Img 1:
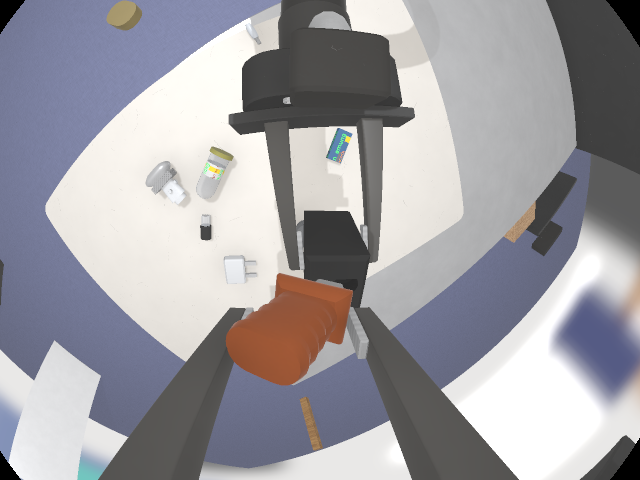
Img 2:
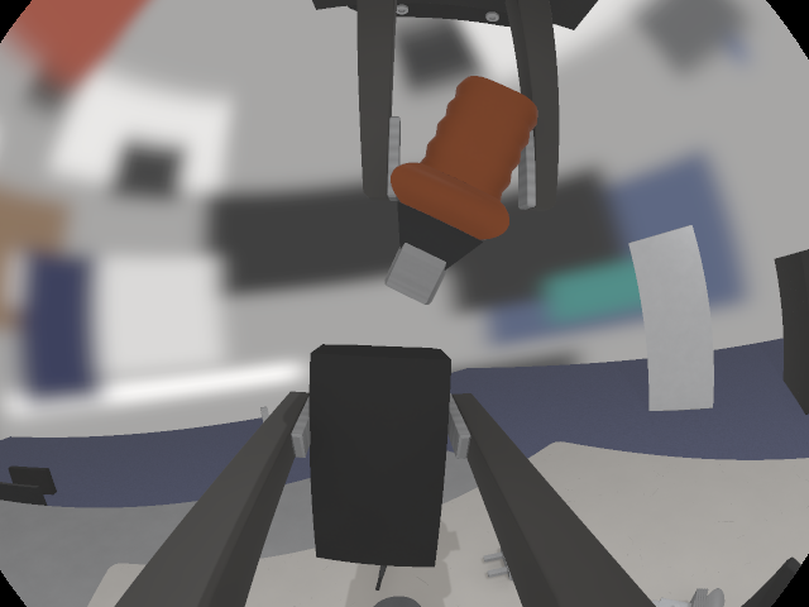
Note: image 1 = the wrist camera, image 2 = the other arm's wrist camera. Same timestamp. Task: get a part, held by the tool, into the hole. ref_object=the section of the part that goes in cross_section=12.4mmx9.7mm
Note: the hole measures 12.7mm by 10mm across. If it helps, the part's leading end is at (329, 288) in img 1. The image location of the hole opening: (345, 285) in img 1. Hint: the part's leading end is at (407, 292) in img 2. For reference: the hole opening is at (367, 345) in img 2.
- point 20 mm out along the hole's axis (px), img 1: (352, 314)
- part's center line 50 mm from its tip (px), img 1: (269, 348)
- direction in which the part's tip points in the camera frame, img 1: [0.33, -0.11, 0.94]
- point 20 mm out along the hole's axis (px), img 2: (371, 272)
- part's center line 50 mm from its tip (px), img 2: (494, 111)
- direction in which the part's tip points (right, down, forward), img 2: [-0.42, 0.87, 0.26]
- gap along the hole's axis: 13.1 mm
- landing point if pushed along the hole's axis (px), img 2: (405, 347)
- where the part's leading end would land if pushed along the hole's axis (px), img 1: (326, 270)
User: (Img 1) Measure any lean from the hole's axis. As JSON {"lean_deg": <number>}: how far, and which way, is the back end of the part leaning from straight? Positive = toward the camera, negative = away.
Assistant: {"lean_deg": 27}
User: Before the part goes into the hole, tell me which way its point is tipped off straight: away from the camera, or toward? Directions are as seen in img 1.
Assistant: Away
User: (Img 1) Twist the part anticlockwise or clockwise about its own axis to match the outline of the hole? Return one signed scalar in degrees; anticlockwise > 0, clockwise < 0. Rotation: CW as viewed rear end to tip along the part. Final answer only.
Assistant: 3
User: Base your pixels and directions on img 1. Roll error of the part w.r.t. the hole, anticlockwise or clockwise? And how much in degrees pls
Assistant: clockwise, 3°
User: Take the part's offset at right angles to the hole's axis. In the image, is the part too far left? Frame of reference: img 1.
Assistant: Yes
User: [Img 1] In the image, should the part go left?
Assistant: No
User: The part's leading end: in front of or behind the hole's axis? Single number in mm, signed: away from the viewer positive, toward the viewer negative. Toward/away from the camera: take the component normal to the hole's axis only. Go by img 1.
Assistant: -11.2
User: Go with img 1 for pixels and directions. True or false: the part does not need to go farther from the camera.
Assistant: False
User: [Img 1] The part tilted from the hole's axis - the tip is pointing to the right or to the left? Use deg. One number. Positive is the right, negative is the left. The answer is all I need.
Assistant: 17
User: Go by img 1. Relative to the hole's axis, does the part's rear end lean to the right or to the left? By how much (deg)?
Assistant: left, 17°
